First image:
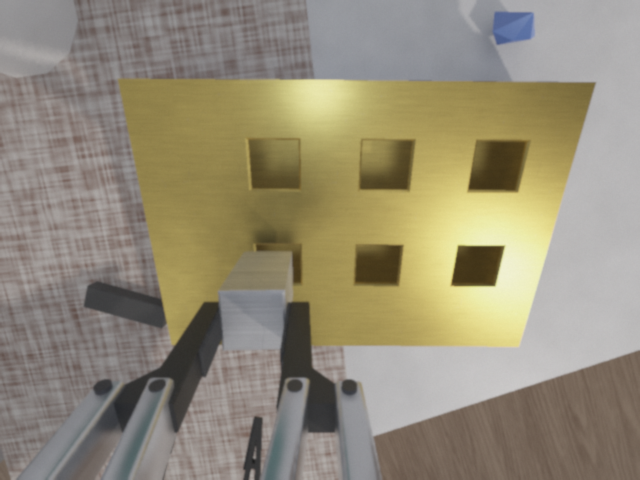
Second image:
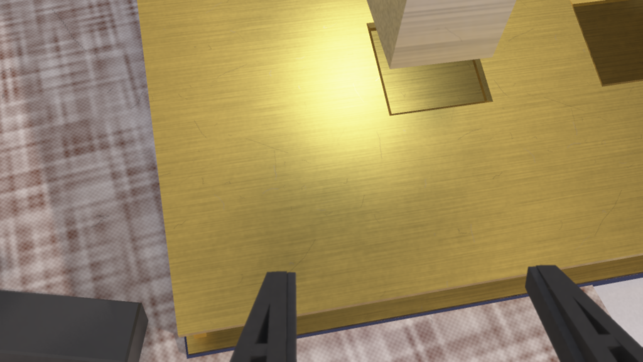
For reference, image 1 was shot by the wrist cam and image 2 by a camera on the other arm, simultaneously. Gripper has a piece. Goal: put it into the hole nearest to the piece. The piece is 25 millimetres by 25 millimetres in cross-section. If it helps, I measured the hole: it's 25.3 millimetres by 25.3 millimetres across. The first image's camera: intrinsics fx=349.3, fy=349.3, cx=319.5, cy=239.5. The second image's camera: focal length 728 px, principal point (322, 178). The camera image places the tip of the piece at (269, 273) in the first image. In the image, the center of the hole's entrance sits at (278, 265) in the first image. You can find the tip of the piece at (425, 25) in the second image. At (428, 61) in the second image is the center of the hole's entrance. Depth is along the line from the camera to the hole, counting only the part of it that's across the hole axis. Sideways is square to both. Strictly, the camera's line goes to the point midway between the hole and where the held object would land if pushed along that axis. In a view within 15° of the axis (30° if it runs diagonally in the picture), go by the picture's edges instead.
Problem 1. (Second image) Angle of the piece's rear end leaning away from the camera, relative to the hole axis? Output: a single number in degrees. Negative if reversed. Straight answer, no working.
9

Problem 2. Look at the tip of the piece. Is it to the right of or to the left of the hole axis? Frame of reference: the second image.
Left

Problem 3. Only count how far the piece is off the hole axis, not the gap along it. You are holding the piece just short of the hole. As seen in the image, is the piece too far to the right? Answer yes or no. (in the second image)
No

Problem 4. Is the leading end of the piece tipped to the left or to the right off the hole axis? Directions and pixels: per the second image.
Right

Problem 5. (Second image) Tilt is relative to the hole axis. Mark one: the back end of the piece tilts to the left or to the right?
left
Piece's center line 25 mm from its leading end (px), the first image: (263, 291)
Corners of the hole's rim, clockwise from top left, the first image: (255, 245), (300, 245), (300, 284), (258, 284)
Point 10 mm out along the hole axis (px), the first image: (276, 273)
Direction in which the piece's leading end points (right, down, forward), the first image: [-0.03, -0.24, 0.97]
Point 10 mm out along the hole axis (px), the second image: (437, 40)
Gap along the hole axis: 13.9 mm
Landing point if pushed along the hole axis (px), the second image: (413, 56)
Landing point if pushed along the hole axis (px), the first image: (272, 261)
